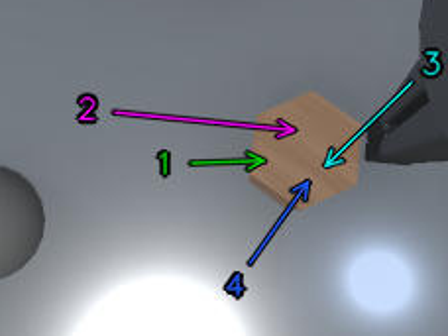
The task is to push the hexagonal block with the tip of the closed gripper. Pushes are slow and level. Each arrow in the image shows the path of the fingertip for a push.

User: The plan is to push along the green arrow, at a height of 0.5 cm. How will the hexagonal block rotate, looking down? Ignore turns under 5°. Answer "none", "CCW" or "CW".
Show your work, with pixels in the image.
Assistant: The push goes from (191, 163) to (263, 160).
In the image, it goes mostly right.
The center of mass is at (299, 156). Projected to the push's height, it's at (295, 159).
The push's line passes through the center of mass.
Pushing right, through the center of mass, slides it with almost no turn.
Answer: none
